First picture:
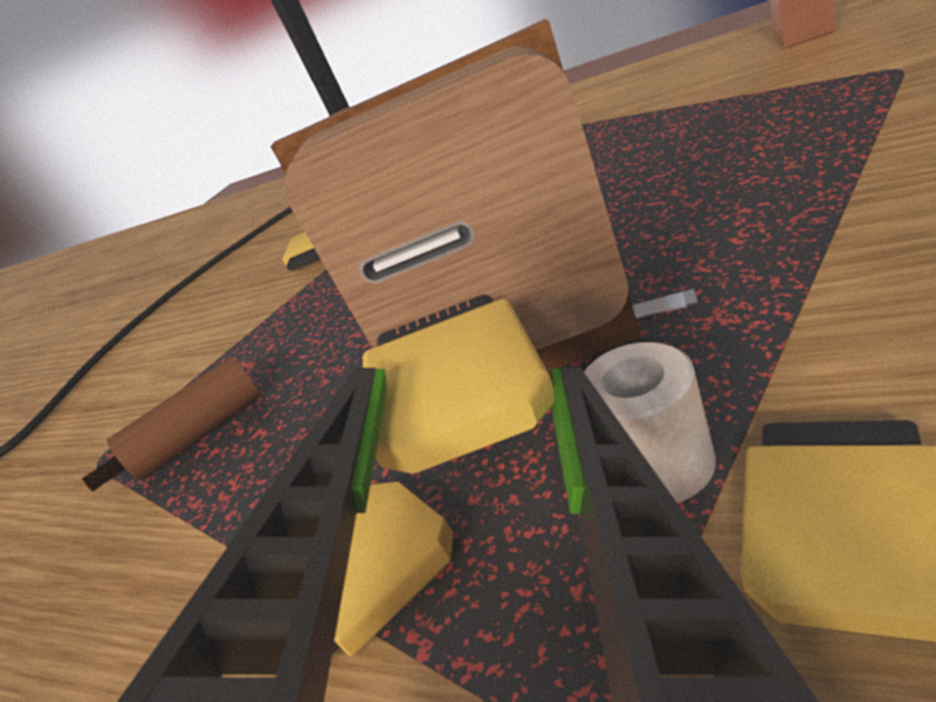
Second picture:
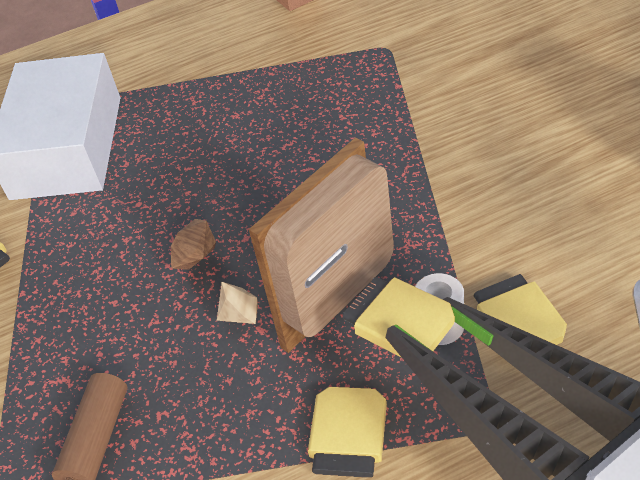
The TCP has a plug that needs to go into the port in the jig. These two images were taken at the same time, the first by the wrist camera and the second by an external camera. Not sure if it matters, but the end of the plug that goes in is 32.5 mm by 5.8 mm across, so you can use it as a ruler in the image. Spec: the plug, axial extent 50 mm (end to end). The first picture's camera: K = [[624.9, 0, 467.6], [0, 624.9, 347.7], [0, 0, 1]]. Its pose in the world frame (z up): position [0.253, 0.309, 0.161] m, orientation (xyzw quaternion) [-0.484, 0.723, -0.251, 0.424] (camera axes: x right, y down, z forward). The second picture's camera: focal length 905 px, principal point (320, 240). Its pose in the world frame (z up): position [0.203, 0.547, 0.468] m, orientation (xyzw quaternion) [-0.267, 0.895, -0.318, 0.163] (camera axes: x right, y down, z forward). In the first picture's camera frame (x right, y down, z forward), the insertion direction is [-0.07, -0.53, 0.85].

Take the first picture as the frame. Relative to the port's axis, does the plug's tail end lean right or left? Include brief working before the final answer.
Tip at (435, 322)
50 mm back along its center line: (467, 438)
If it were straight, that would be at (442, 448)
The difference has a component of 25.9 px right
At about 5.13 px/mm, that's 25.9 / 5.13 = 5.0 mm
Its tail end leans asin(5.0 / 50) = 6° that way, so its tip points left
Answer: right
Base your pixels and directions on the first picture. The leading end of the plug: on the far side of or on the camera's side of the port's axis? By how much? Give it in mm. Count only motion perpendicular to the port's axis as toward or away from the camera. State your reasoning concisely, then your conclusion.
The first picture: tip at (435, 322), port at (416, 253)
The second picture: tip at (359, 297), port at (326, 265)
Let g be the gap along the axis, d the offset away from the first picture's camera, and s the offset to the right in the first picture
s ≈ 4.7 mm
In the first picture it looks 18.0 mm out along the axis: 0.4 g + 0.92 d - 0.03 s = 18.0
In the second picture it looks 24.1 mm out along the axis: 0.87 g + 0.31 d + 0.39 s = 24.1
Solving: g = 22.0 mm, d = 10.2 mm
Answer: far side, 10.2 mm
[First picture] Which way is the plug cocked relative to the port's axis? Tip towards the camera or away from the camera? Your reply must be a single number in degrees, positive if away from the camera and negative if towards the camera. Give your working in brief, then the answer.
If it were straight, the plug would be seen about 30° from end-on
It's seen about 28° from end-on
Its tail end leans 30 - 28 = 2° towards the camera, so its tip points away from the camera
Answer: 2
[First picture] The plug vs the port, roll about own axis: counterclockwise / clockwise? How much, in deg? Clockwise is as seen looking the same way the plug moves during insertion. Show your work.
Across its tip, its midline runs from (378, 344) to (492, 300)
Matched to the port, that would run from (380, 347) to (491, 297)
So it's rolled about 3° clockwise
Answer: clockwise, 3 degrees
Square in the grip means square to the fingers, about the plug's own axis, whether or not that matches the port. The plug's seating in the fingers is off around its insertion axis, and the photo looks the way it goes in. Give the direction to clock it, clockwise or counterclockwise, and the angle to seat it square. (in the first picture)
clockwise, 19°
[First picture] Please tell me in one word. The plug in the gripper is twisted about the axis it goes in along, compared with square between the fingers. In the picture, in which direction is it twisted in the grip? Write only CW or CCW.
CCW
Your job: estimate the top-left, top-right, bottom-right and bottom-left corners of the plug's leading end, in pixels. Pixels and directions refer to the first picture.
(374, 335), (489, 291), (495, 309), (382, 353)
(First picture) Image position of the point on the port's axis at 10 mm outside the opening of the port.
(416, 268)
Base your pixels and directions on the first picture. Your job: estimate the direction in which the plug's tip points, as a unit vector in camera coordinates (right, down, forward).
[-0.17, -0.49, 0.86]
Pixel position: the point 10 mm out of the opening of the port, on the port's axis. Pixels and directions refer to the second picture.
(340, 274)
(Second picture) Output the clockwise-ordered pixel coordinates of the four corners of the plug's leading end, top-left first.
(376, 274), (376, 282), (342, 320), (342, 313)
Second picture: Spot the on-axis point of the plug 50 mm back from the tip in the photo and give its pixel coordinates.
(440, 337)
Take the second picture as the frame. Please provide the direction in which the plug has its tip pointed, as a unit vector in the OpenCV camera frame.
[-0.80, -0.37, 0.46]
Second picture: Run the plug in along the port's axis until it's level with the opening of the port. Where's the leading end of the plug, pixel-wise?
(329, 278)
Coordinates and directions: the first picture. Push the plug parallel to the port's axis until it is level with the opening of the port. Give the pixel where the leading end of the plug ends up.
(433, 285)
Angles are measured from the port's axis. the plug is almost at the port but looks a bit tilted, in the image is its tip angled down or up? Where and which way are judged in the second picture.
its tip is angled down.
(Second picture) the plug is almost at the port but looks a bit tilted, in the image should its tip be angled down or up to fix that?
its tip should be angled up.
